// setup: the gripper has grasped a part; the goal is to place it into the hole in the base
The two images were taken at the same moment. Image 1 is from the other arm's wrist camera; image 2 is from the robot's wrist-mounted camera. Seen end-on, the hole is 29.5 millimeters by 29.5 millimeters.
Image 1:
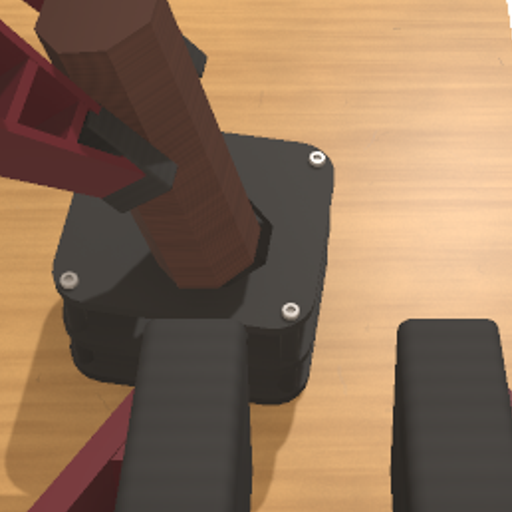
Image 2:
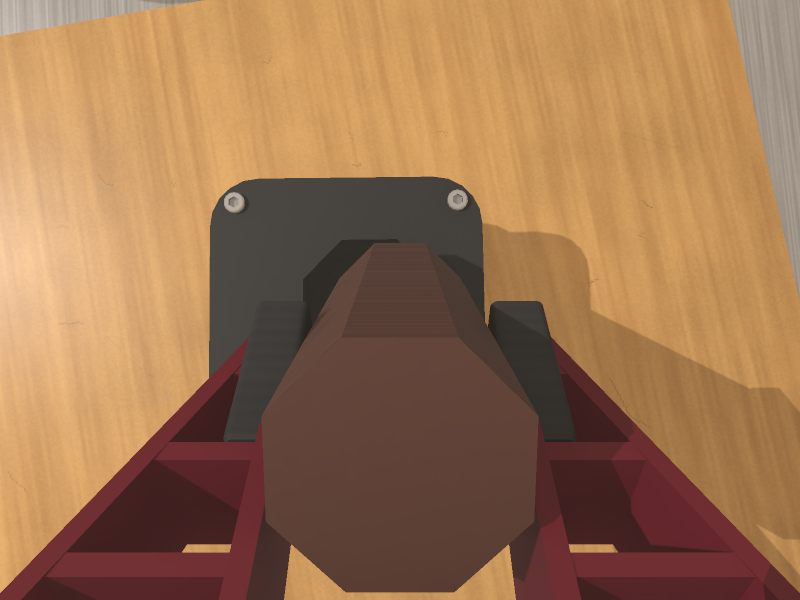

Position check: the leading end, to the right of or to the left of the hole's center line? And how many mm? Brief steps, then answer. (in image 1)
Leading end at (209, 246), hole at (213, 236)
Gap along the axis ≈ 4.8 mm
Pushed straight in, it lands at (209, 257)
Its miss has a component of 4.8 px left
Scale that way ≈ 3.87 px/mm
Offset = 4.8 / 3.87 = 1.2 mm
Answer: Left, 1.2 mm
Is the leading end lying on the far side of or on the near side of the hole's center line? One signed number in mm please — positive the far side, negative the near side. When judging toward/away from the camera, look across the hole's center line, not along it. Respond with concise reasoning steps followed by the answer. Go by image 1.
Leading end at (209, 246), hole at (213, 236)
Gap along the axis ≈ 4.8 mm
Pushed straight in, it lands at (209, 257)
Its miss has a component of 20.0 px to the near side
Scale that way ≈ 3.18 px/mm
Offset = 20.0 / 3.18 = 6.3 mm
Answer: -6.3
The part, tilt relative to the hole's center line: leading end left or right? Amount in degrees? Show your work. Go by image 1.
Leading end at (209, 246)
50 mm back along its center line: (145, 110)
If it were straight, that would be at (202, 116)
The difference has a component of 57.1 px left
At about 4.51 px/mm, that's 57.1 / 4.51 = 12.7 mm
Its back end leans asin(12.7 / 50) = 15° that way, so its leading end points right
Answer: Right, 15 degrees
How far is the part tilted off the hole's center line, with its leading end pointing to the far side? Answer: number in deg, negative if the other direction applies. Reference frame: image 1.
-5
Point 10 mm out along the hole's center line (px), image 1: (212, 214)
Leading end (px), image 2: (399, 303)
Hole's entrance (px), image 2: (370, 306)
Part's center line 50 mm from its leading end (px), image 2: (399, 373)
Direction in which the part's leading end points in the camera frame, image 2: [0.00, -0.19, 0.98]
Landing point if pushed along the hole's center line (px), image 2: (399, 304)
